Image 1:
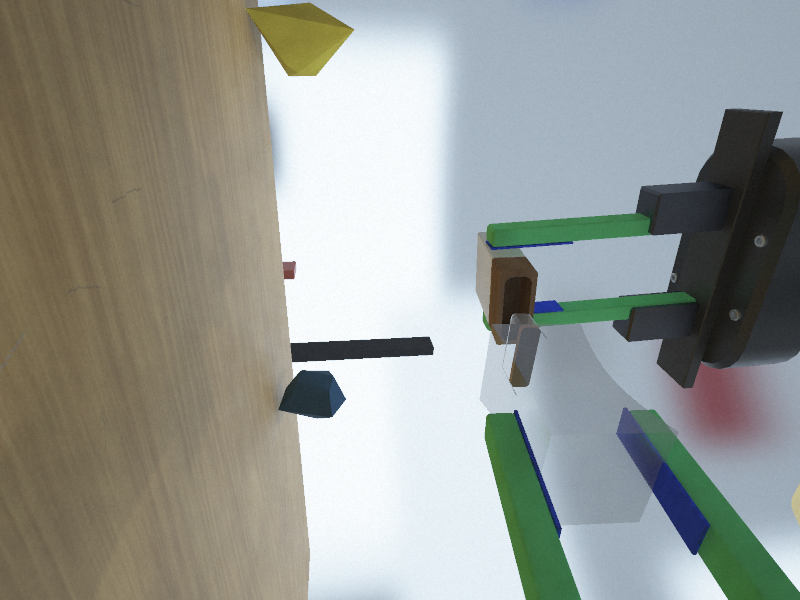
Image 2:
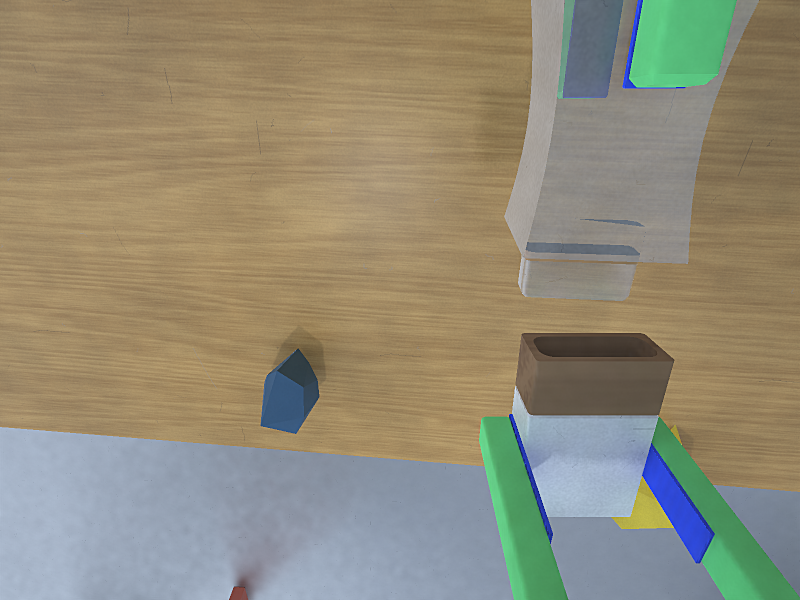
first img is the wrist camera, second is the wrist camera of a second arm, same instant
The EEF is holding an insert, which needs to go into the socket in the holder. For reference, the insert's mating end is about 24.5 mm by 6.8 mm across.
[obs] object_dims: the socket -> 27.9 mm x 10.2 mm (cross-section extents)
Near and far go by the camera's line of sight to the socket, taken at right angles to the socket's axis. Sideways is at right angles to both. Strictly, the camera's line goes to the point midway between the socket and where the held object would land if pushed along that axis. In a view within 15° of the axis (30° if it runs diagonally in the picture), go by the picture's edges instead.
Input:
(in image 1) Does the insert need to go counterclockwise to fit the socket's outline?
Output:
Yes
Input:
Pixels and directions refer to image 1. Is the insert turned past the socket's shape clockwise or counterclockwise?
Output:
clockwise
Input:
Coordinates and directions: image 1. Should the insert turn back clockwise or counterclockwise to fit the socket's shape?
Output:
counterclockwise
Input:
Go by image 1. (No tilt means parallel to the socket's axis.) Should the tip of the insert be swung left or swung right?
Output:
It should be swung right.
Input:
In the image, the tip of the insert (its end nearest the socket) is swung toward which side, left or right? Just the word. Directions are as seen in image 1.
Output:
left
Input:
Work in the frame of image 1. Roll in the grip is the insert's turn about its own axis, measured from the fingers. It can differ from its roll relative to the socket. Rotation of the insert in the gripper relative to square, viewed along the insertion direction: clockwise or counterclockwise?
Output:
Clockwise
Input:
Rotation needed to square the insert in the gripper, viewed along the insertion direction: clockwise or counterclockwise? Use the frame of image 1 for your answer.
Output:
Counterclockwise
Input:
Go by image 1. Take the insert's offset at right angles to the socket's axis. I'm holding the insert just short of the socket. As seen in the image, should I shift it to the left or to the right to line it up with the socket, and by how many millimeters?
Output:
To the right, 5.5 mm
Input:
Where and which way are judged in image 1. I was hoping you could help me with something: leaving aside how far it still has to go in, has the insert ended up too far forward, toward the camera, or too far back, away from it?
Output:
back
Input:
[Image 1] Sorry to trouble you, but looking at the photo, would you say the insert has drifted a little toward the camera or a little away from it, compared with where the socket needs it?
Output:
away
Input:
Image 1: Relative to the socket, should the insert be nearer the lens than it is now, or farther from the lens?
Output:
Nearer
